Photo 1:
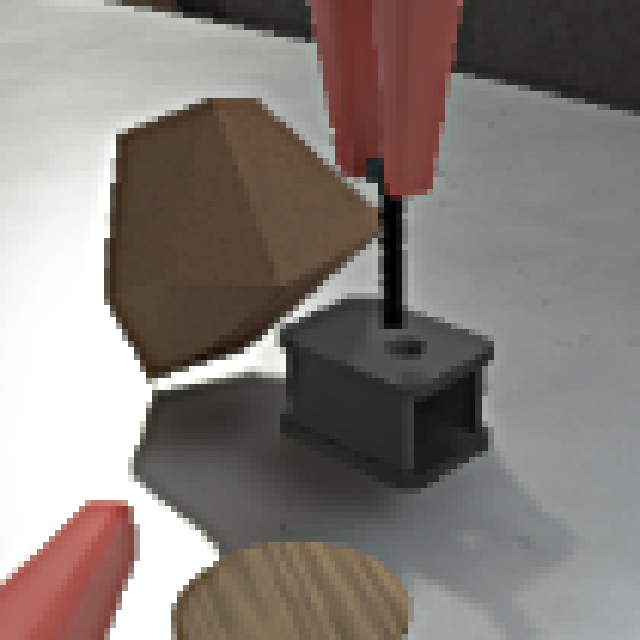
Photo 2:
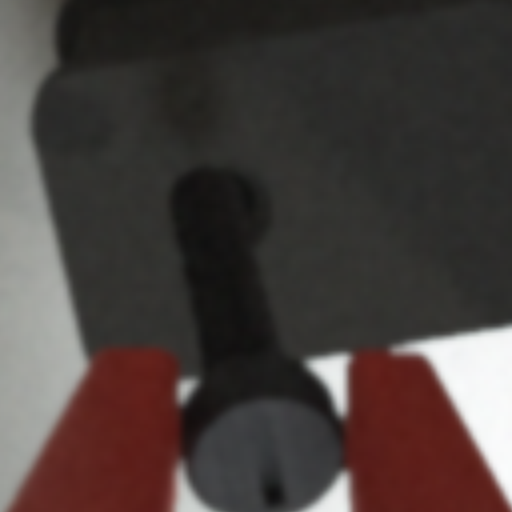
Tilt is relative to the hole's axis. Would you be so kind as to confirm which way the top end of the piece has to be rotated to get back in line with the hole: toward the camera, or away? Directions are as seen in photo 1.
Toward
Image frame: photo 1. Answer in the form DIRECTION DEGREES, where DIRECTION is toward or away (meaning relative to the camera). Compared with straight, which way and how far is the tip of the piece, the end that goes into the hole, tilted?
toward 10.3
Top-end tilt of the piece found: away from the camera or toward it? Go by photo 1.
The top end is tilted 10.3° away from the camera.
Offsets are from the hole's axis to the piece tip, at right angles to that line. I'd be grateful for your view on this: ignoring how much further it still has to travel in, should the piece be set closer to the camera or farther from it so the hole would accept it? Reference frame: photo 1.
farther
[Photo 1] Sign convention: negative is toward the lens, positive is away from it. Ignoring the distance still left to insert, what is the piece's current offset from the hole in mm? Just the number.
-3
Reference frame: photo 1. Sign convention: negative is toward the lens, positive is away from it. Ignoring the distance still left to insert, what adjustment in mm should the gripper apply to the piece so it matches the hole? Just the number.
3
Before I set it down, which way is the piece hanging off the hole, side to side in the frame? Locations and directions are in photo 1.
Left
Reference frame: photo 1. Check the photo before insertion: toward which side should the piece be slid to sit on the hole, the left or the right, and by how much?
The right, 3 mm
